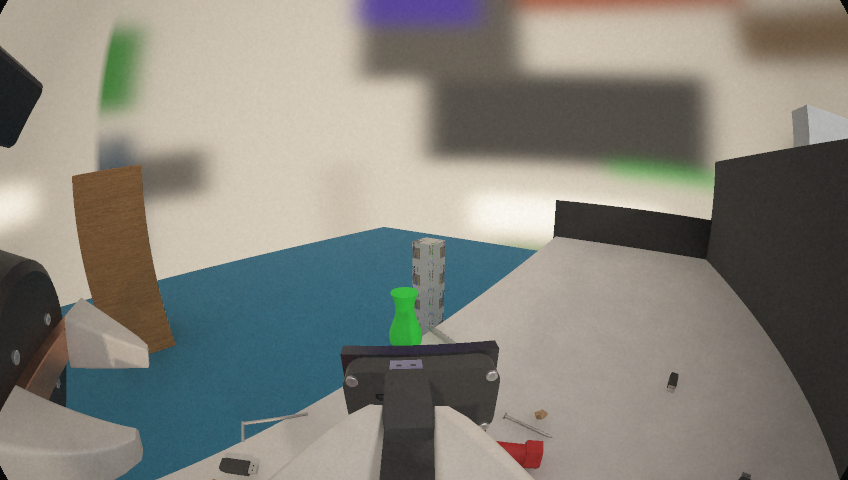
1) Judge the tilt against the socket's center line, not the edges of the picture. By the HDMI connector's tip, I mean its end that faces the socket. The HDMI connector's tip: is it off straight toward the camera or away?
Away, by 2°.
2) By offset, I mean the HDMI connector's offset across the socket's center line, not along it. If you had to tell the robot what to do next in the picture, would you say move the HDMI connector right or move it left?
I'd say move it left.
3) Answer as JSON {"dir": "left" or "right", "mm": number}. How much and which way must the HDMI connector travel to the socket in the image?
{"dir": "left", "mm": 7.7}
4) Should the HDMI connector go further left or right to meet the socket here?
left
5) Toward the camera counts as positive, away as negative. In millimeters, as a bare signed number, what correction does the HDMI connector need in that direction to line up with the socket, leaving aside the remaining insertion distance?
-29.8
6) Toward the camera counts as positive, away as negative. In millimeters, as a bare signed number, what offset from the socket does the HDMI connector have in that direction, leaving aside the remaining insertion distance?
29.8
